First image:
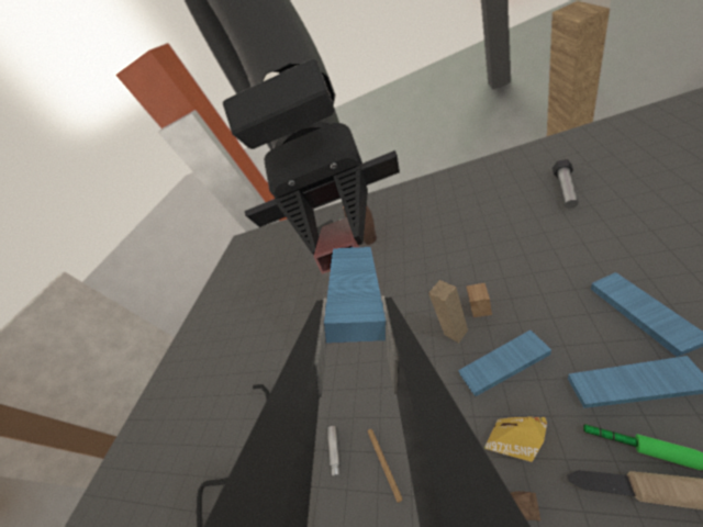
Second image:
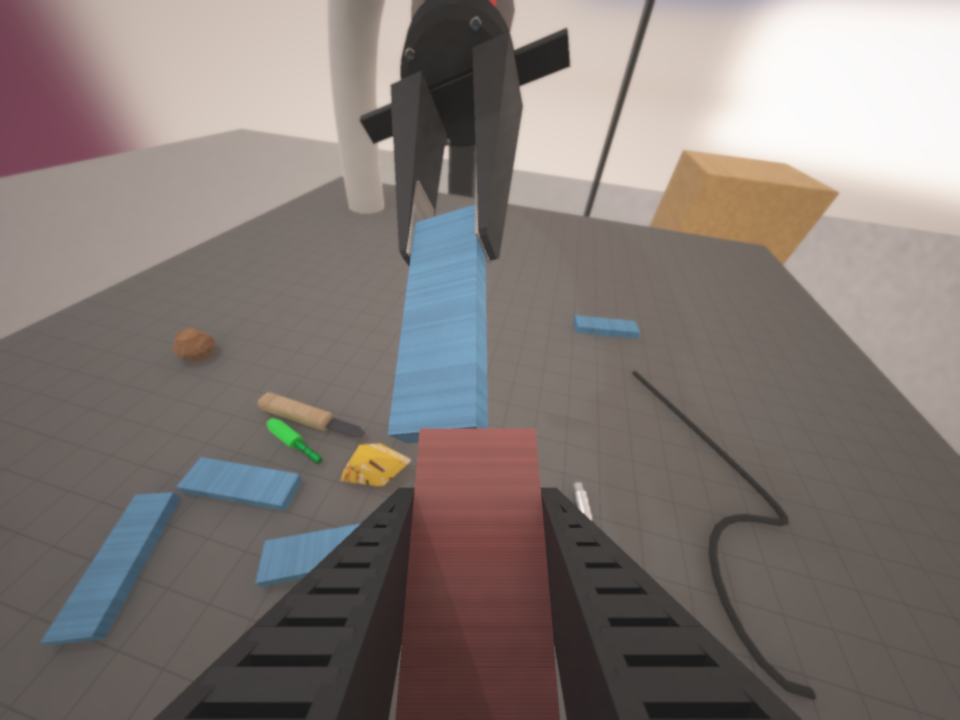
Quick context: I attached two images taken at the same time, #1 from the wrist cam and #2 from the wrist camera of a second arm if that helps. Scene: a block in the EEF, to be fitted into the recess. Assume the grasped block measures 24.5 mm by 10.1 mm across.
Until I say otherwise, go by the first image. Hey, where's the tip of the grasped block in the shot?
x=352, y=254
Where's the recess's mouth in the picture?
x=337, y=258
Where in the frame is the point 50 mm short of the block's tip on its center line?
x=353, y=292
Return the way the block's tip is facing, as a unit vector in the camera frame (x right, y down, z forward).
[-0.01, -0.41, 0.91]
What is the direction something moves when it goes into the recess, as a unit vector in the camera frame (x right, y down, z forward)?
[-0.01, -0.41, 0.91]
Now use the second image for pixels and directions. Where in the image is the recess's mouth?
x=477, y=435
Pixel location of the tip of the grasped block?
x=438, y=436
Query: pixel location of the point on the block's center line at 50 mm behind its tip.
x=446, y=288
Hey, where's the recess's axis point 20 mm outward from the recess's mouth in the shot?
x=477, y=367
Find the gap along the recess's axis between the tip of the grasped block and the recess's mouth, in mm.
0 mm
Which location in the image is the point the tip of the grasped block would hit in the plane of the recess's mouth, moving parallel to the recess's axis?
x=438, y=436
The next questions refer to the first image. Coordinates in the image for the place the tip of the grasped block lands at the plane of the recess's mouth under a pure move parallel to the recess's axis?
x=352, y=254
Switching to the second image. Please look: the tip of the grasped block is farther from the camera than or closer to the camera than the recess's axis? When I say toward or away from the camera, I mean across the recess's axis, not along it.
farther
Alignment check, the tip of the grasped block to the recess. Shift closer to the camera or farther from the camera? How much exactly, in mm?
closer, 1 mm
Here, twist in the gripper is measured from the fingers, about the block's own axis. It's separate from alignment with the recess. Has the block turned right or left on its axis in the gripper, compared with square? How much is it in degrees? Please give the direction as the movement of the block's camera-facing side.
0.0 degrees
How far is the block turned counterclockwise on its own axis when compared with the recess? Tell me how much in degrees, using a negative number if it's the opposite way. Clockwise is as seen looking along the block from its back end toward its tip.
-18.7
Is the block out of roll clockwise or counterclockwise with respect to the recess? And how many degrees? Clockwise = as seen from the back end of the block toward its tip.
clockwise, 18.7 degrees
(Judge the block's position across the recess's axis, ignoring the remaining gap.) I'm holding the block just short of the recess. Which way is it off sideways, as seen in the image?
Left.
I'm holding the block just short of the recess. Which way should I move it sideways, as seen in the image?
Right.
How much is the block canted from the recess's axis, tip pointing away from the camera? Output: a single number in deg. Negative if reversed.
0.0
